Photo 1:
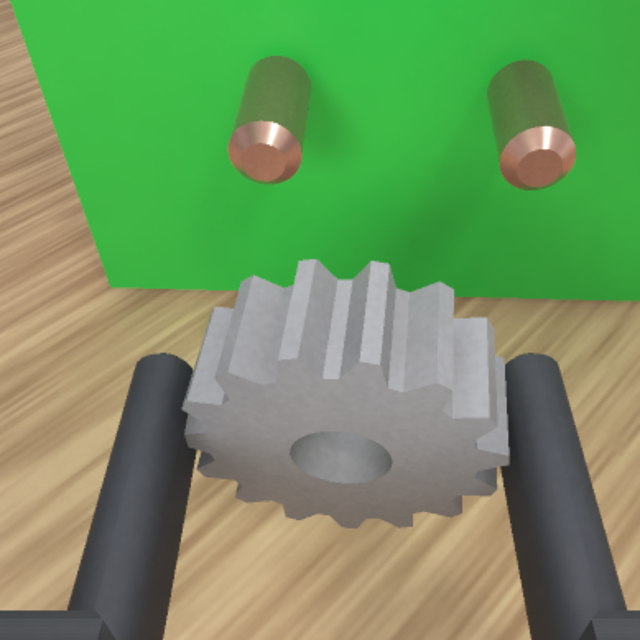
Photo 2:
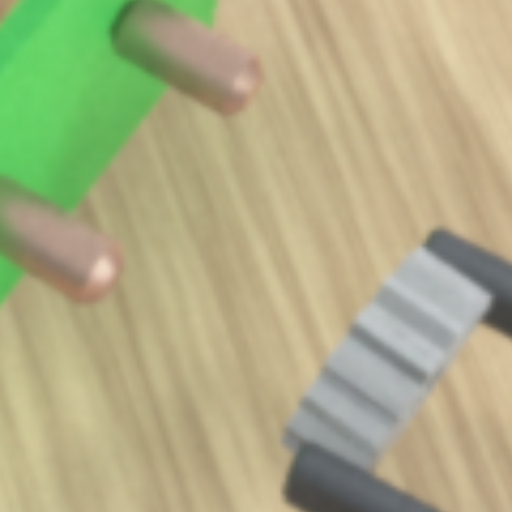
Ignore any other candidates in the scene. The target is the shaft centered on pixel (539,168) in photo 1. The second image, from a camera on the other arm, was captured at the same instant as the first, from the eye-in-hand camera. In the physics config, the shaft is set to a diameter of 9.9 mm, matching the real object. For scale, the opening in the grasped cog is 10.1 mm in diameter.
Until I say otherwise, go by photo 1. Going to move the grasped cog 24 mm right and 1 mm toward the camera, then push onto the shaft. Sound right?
Not yet. Swing the grasped cog's tail end 4.2° right and 2.1° toward the camera, pivoting on its leading end. Then make that move, and push it straight on.
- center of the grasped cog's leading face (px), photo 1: (352,365)
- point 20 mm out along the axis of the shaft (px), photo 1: (566,271)
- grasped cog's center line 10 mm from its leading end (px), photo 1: (342,445)
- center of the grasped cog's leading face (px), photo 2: (350,345)
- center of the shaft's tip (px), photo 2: (253,93)
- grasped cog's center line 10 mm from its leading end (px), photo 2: (412,389)
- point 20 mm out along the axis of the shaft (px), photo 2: (377,164)
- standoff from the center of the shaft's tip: 30 mm
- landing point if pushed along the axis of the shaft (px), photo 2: (160,232)
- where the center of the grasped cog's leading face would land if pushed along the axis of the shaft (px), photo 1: (359,197)

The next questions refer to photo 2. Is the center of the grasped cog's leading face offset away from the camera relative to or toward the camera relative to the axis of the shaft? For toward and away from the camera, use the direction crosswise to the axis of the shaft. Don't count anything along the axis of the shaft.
toward

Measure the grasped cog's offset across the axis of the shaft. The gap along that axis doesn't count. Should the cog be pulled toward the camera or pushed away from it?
pushed
